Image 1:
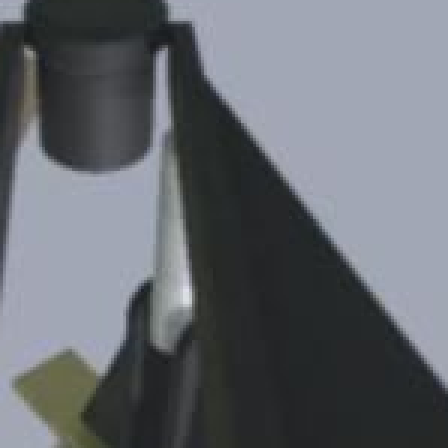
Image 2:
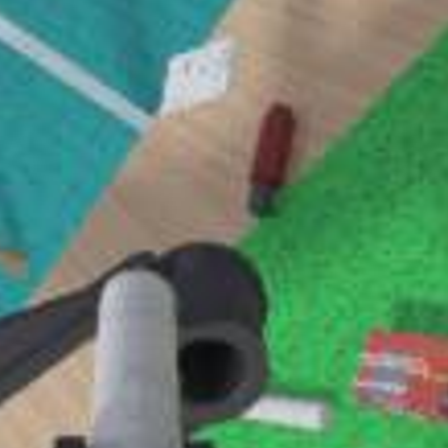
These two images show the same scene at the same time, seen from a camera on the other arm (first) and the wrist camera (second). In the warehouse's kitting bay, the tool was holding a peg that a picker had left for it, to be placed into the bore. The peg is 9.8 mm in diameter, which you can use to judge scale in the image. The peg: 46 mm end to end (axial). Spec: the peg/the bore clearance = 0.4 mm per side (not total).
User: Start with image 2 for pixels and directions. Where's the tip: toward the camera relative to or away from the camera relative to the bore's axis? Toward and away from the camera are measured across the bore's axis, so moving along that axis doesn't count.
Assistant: toward

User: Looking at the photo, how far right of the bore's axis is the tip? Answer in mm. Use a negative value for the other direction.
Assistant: -9.2

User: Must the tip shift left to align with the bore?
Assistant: no

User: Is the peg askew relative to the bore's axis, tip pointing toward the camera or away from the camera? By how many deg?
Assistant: 0 deg

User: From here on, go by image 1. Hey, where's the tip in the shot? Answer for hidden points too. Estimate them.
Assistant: [194, 141]

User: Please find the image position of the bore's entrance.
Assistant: [96, 138]

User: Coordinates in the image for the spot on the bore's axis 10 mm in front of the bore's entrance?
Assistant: [96, 188]

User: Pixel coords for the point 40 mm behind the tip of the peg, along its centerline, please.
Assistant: [178, 312]

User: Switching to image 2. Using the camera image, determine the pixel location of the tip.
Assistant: [138, 303]

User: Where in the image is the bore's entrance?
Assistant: [208, 373]

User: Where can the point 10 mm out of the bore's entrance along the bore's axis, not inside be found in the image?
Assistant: [211, 413]

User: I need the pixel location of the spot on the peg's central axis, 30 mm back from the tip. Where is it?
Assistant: [134, 430]

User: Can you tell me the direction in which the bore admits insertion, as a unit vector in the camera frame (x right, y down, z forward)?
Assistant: [0.02, -0.42, 0.91]

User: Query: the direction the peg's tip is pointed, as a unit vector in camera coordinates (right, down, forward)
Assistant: [0.02, -0.42, 0.91]

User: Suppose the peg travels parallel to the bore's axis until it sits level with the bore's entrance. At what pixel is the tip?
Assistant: [138, 302]

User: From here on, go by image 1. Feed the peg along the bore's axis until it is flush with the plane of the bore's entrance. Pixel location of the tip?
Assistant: [194, 140]
